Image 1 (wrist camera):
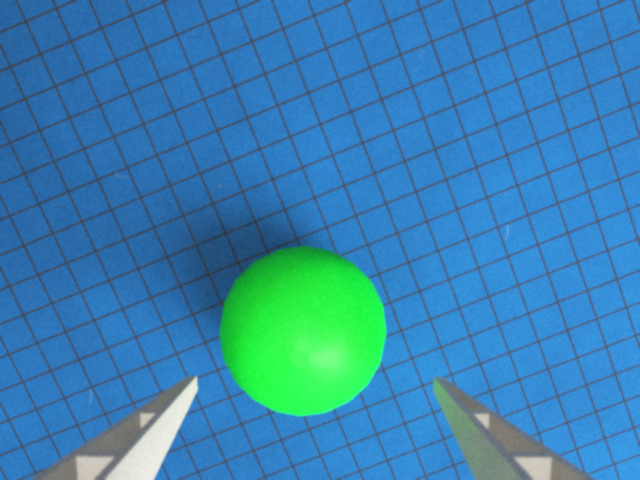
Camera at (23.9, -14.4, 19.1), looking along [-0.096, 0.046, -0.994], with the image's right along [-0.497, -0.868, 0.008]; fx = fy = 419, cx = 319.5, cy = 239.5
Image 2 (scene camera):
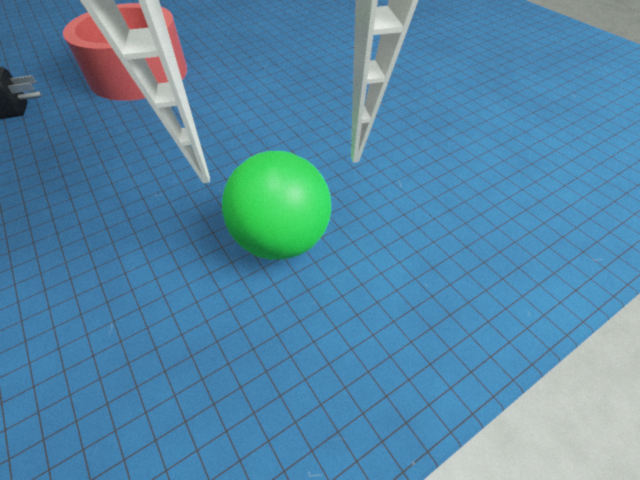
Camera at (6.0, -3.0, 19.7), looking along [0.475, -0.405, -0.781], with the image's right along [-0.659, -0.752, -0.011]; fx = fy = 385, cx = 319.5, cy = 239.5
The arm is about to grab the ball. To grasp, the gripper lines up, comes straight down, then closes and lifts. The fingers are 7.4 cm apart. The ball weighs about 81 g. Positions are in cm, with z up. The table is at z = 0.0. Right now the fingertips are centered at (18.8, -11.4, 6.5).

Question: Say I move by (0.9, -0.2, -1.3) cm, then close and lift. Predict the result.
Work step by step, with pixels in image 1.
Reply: Open fingertips: (199, 341) and (416, 342)
Their height above the table: 5.2 cm
Way in: clear.
The fingers overlap it by 1.1 cm from their tips.
They meet a corner or a slope.
That's too steep for friction to hold.
Answer: It slips out of the fingers as they lift.
